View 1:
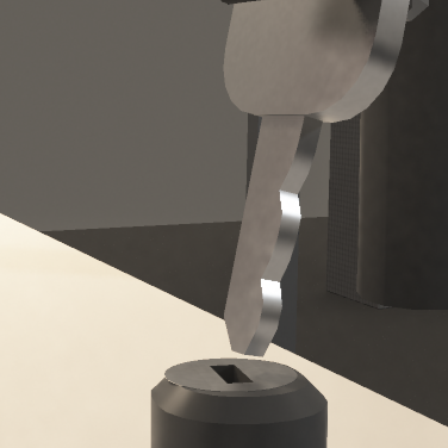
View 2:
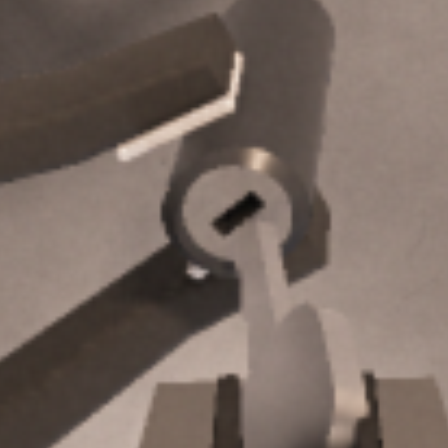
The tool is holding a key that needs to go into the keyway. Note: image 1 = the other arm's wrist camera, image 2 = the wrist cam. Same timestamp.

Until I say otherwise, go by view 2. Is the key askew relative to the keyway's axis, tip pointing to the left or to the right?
left

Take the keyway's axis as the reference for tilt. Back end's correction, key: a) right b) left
b

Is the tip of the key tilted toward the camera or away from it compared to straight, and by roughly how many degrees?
Toward the camera, 3°

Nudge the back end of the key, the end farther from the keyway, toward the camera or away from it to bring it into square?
Toward the camera

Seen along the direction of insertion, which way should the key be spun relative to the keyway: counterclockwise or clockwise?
It should be spun clockwise.

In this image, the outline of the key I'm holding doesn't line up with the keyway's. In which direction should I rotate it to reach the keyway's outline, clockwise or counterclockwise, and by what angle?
Clockwise, 21°.

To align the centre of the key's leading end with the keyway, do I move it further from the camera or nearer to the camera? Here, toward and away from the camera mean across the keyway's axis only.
nearer

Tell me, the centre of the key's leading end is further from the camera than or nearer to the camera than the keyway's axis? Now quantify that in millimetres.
1 mm further

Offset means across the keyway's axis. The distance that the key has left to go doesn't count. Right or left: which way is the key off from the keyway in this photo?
It's off to the right.

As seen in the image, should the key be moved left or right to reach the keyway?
Left
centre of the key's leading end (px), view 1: (247, 354)
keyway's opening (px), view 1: (230, 374)
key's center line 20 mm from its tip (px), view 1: (286, 152)
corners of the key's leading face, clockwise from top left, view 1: (231, 350), (250, 353), (263, 357), (244, 354)
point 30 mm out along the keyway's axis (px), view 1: (234, 60)
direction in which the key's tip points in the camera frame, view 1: [-0.19, 0.98, -0.09]
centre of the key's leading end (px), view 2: (249, 229)
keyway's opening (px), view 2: (237, 214)
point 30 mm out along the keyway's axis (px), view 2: (205, 363)
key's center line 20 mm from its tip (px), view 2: (269, 340)
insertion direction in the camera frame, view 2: [0.14, -0.51, 0.85]
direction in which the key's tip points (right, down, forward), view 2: [-0.06, -0.59, 0.80]
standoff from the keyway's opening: 2 mm
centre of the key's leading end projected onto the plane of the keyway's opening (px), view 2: (251, 221)
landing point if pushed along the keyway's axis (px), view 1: (247, 371)

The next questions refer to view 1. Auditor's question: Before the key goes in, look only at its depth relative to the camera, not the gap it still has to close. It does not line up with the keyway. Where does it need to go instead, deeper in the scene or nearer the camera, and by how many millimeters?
Nearer the camera, 1 mm

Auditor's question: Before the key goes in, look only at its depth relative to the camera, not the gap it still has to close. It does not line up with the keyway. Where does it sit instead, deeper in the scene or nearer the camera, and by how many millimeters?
Deeper in the scene, 1 mm
